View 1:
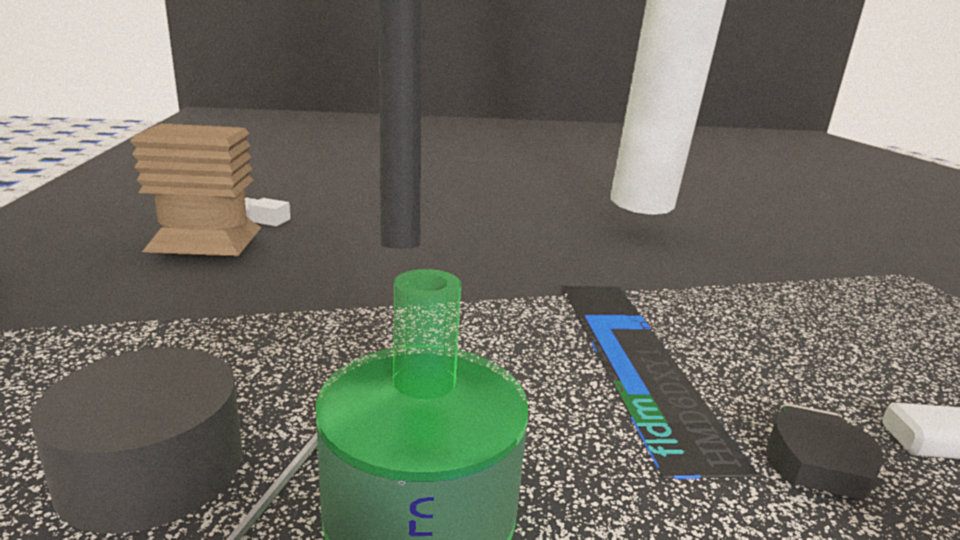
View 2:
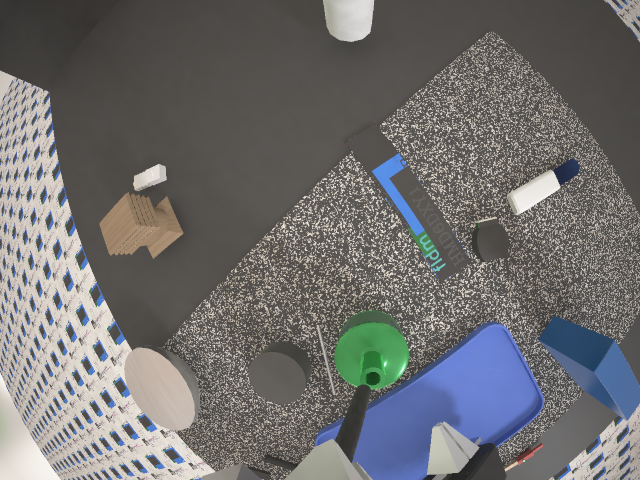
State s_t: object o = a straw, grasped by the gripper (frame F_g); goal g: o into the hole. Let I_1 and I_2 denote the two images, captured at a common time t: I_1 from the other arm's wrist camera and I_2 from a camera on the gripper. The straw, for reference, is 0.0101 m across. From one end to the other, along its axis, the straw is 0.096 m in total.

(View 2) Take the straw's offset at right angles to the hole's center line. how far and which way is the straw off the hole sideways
6.2 mm left
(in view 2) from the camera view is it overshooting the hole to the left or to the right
to the left
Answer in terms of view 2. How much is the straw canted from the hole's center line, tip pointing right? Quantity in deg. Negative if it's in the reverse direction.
6
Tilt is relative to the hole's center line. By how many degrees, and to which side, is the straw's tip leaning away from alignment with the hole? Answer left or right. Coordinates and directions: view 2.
6 degrees, right
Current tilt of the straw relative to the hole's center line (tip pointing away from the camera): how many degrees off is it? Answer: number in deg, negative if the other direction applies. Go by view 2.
8
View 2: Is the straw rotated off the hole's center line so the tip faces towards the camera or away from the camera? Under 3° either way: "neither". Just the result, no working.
away
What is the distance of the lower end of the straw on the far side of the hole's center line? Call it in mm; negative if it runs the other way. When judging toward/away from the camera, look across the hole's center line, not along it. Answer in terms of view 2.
3.9
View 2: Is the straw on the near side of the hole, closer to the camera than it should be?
No
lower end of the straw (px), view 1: (400, 244)
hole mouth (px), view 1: (427, 282)
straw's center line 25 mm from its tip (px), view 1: (400, 145)
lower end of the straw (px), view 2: (363, 391)
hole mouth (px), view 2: (372, 378)
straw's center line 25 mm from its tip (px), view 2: (358, 406)
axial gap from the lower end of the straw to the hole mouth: 10.6 mm
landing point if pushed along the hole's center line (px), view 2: (363, 383)
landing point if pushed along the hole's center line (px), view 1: (400, 282)
